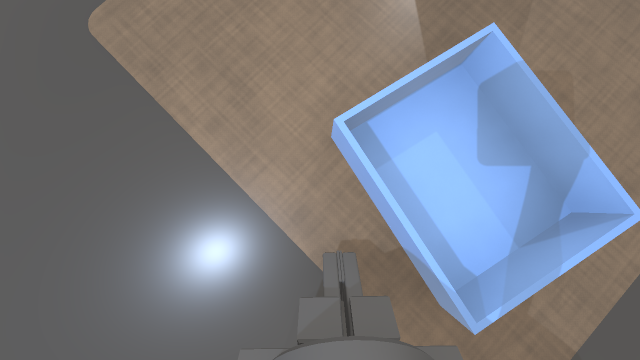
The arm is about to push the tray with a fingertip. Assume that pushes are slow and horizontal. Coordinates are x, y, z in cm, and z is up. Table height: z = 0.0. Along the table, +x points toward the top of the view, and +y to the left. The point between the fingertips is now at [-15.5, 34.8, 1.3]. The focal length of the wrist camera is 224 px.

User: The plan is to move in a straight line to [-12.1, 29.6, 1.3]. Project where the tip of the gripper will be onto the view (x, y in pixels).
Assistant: [422, 204]

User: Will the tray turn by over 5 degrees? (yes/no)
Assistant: no
